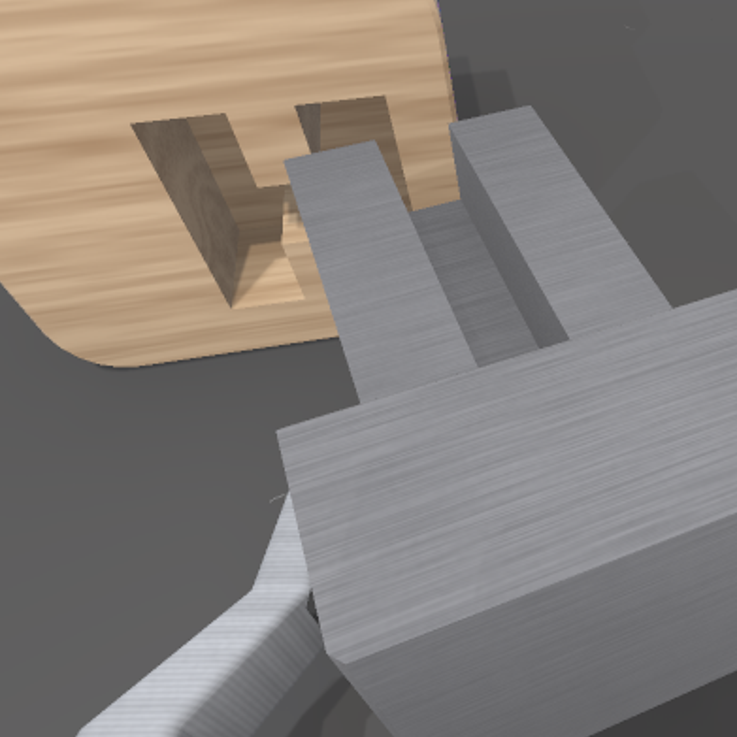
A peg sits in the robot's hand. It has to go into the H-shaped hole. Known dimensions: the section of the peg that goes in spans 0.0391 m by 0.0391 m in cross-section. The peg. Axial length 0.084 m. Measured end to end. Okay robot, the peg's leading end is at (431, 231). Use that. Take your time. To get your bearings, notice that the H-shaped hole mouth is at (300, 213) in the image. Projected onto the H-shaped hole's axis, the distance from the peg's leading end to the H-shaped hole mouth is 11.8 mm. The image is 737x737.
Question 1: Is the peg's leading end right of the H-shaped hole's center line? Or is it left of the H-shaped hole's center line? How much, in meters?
0.0225 m right
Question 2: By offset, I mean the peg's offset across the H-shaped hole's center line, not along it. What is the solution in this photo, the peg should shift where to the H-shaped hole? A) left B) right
A
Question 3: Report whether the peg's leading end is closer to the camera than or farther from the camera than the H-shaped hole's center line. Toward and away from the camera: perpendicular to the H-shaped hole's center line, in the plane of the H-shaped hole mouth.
closer
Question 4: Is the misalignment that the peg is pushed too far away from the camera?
No
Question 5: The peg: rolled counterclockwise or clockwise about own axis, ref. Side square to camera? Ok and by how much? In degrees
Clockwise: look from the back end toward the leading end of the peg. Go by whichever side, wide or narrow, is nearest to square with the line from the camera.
11° clockwise
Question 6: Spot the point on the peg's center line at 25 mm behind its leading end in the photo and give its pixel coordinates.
(475, 323)
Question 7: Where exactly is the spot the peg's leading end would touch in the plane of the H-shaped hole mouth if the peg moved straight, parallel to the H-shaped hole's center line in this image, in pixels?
(426, 191)
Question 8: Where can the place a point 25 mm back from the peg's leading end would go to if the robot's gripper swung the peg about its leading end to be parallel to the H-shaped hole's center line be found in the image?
(445, 330)
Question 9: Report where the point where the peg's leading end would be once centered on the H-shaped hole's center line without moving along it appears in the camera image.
(299, 254)
